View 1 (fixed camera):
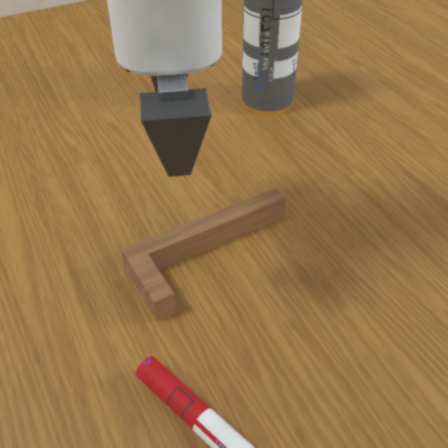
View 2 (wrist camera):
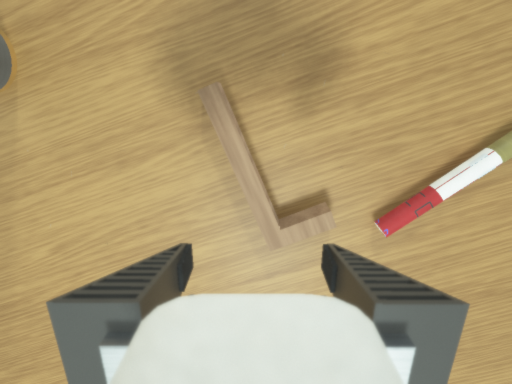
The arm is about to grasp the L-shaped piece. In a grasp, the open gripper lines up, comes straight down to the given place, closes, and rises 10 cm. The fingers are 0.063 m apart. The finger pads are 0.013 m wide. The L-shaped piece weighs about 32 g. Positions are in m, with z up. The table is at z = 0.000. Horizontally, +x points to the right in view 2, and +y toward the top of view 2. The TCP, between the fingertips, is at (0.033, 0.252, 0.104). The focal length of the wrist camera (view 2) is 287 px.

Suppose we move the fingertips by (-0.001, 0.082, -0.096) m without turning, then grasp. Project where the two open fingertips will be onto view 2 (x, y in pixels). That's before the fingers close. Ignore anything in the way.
(212, 84) and (299, 85)

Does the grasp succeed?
No
